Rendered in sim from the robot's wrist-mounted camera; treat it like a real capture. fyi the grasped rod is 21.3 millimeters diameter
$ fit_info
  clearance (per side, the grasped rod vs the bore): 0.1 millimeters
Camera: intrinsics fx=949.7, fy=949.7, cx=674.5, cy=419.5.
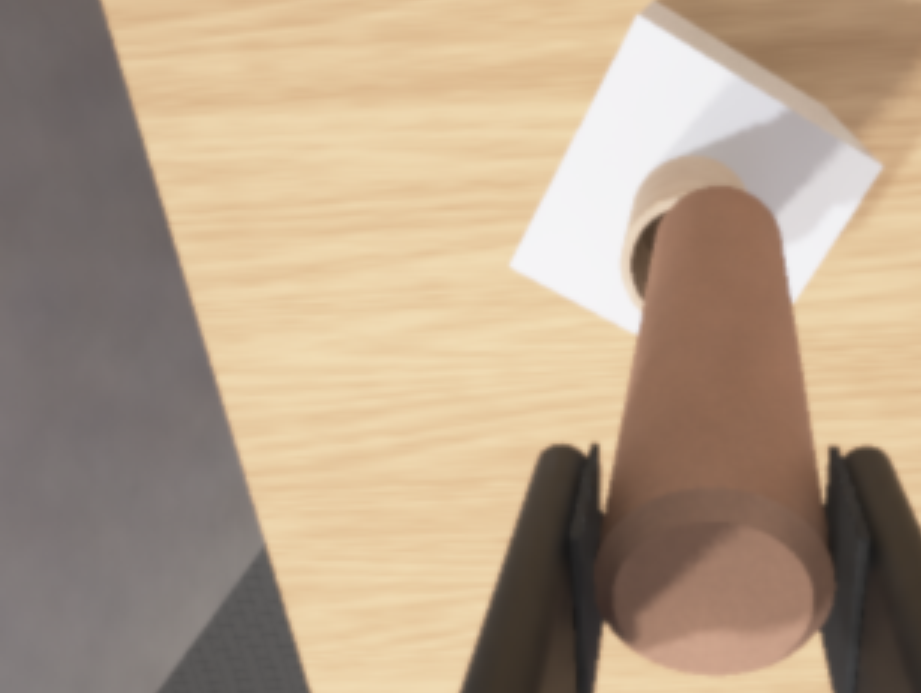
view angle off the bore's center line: 16°
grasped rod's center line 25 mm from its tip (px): (717, 303)
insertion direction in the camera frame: [0.01, -0.43, 0.90]
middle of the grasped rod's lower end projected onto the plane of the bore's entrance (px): (718, 240)
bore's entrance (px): (692, 266)
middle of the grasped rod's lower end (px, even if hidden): (718, 244)

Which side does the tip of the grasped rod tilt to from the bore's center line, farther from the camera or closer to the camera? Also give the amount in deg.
4° closer
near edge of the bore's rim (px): (688, 204)
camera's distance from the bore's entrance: 16.7 cm

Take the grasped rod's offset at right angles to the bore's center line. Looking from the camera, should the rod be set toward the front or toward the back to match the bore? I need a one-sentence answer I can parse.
It should be set toward the back.

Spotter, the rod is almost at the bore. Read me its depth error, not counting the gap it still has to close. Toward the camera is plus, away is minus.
+4.3 mm

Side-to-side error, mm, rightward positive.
4.7 mm

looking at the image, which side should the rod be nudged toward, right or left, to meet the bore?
left
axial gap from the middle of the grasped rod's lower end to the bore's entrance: 2.8 mm
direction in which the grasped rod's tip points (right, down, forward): [0.05, -0.50, 0.86]
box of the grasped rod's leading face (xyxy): [667, 194, 769, 292]
